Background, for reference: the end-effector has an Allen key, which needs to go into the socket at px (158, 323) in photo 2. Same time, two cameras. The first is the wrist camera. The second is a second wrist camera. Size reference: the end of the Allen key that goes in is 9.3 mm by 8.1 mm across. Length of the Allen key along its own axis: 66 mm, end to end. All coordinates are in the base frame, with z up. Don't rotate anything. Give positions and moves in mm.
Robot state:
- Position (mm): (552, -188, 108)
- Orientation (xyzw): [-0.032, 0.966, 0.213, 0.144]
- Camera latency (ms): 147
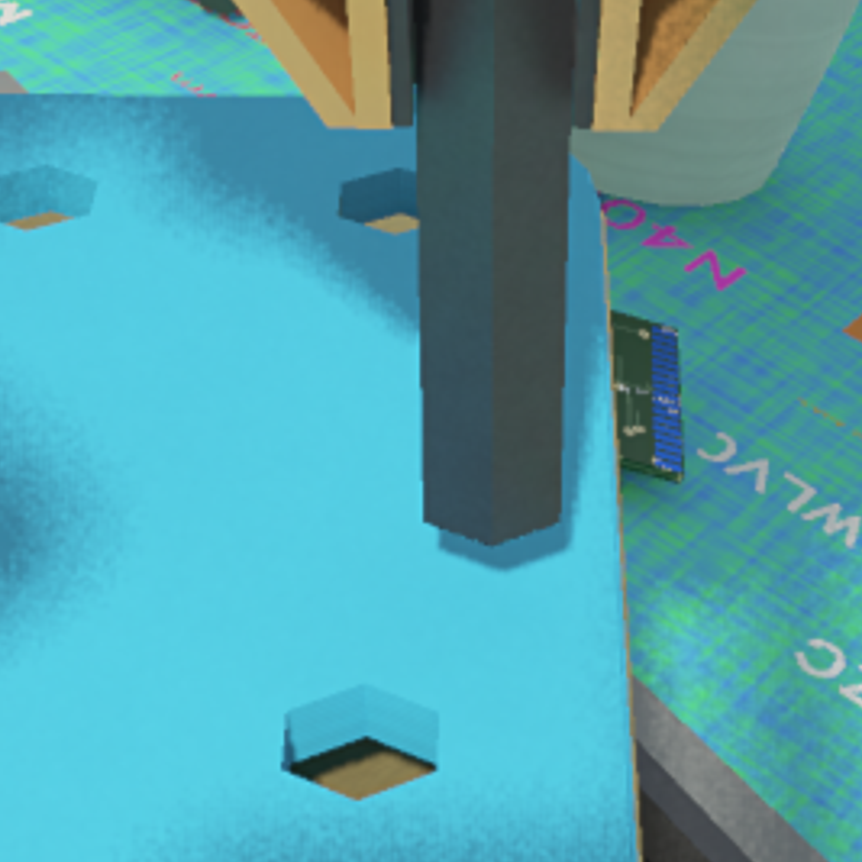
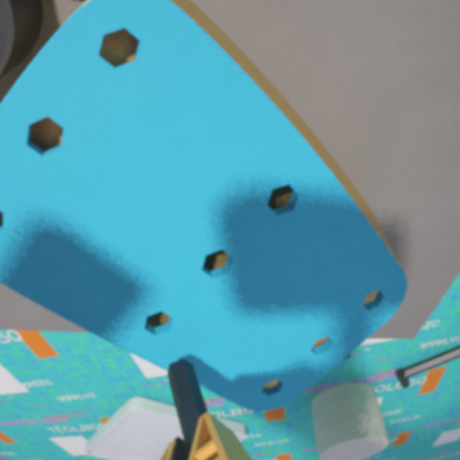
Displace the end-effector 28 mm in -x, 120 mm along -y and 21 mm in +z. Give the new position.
(524, -308, 129)
